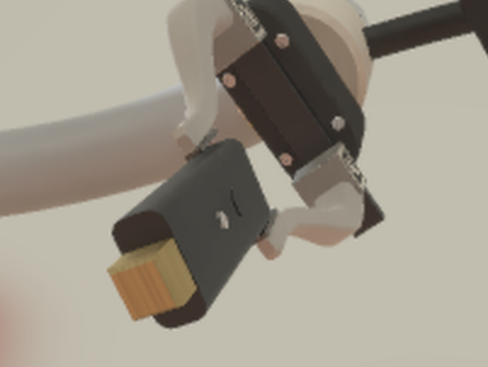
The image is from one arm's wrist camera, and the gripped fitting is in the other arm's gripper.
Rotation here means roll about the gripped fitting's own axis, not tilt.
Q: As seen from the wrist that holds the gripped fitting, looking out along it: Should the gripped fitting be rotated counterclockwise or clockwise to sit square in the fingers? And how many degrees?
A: clockwise, 14 degrees
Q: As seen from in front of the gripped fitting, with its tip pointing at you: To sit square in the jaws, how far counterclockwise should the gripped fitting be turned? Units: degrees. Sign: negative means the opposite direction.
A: 14
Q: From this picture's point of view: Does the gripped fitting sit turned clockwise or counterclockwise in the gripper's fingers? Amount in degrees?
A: clockwise, 14 degrees
